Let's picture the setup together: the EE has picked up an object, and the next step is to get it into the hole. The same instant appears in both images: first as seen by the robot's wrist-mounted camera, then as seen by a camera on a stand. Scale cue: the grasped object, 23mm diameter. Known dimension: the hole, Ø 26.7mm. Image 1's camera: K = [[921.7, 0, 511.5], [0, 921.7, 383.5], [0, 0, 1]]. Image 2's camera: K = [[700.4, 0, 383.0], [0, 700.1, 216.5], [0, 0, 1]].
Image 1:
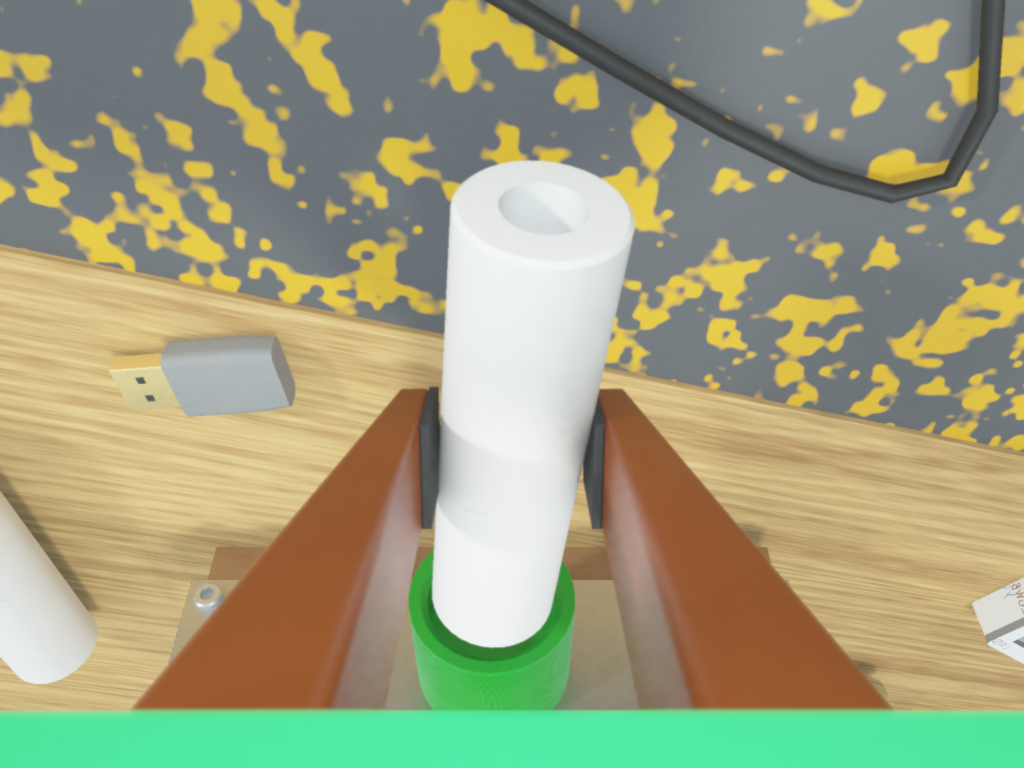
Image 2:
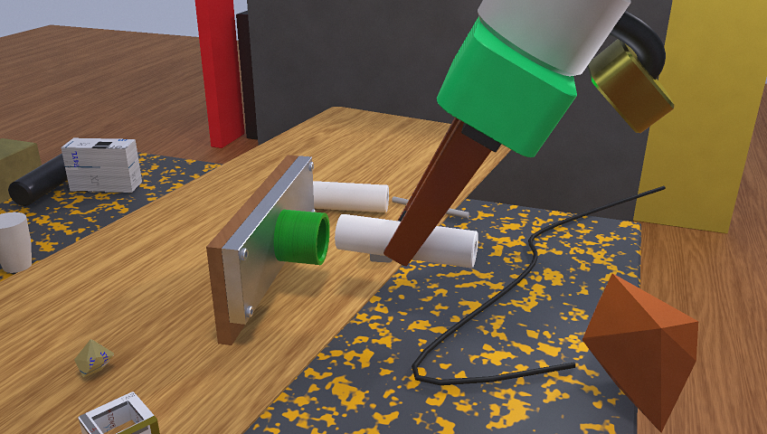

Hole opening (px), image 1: [491, 595]
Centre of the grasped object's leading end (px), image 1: [492, 592]
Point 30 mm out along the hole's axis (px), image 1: [489, 506]
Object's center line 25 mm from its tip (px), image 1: [503, 513]
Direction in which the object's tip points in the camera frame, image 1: [-0.09, 0.70, 0.70]
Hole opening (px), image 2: [322, 239]
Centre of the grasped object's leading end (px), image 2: [340, 231]
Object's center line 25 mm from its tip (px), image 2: [377, 236]
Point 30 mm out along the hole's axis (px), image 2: [367, 243]
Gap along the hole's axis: 12.3 mm
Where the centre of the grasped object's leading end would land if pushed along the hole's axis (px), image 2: [322, 229]
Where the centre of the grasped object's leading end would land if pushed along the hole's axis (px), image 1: [493, 626]
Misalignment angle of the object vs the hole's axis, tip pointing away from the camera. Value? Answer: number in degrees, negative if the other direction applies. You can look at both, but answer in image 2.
4
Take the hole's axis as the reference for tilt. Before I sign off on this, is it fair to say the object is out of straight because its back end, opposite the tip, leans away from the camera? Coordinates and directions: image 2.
No
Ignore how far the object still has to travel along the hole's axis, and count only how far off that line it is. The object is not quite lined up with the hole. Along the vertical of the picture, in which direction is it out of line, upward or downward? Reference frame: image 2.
Upward
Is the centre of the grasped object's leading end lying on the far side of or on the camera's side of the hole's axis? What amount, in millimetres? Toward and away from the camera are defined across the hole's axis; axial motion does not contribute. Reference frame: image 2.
3.7 mm to the camera's side
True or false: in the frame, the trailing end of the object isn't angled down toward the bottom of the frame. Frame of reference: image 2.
False
